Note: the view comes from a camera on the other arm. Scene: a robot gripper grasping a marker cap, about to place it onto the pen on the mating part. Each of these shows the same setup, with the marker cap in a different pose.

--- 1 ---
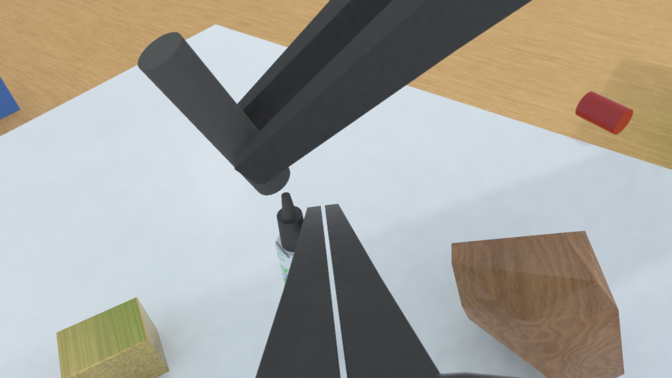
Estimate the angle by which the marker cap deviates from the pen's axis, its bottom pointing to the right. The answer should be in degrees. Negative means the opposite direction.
21.2
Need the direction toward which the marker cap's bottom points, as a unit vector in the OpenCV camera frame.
[0.40, 0.54, 0.74]

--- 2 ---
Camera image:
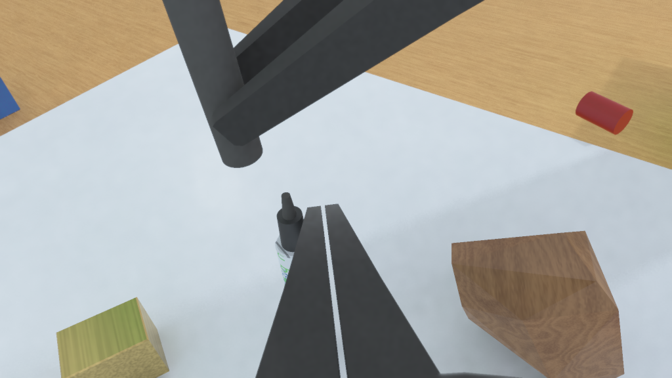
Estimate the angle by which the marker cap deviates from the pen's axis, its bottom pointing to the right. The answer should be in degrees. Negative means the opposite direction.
3.1
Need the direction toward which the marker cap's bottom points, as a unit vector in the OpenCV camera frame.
[0.12, 0.72, 0.68]

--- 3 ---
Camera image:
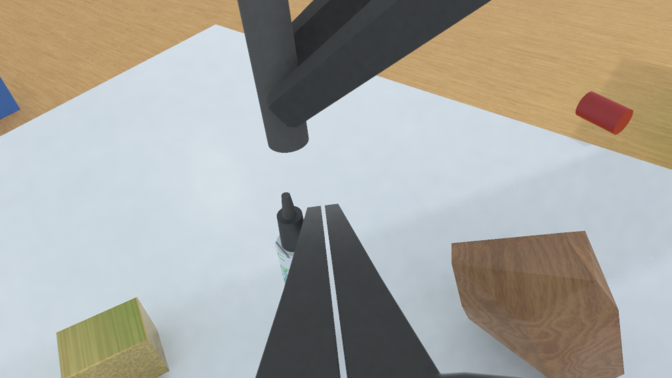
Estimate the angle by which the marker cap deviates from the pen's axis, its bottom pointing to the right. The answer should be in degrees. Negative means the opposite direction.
0.5
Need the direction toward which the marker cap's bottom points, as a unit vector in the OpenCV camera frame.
[0.10, 0.79, 0.61]
